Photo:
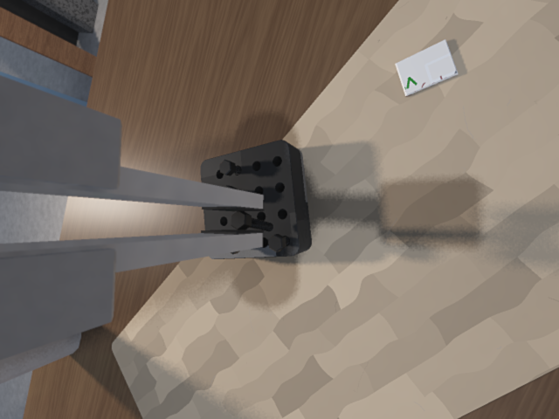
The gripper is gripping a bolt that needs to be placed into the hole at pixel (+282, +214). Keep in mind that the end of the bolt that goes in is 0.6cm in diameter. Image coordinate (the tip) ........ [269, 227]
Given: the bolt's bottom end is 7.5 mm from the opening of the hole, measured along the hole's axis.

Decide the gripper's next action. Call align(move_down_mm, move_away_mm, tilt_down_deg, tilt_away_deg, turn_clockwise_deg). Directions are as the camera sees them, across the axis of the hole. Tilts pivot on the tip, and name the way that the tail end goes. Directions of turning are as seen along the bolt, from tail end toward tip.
align(-8.0, -6.0, 9, 0, 0)
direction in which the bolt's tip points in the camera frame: [0.42, 0.17, 0.89]
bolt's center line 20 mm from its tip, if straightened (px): [252, 228]
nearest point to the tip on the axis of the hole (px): [277, 214]
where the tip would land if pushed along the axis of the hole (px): [274, 226]
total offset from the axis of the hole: 10.0 mm
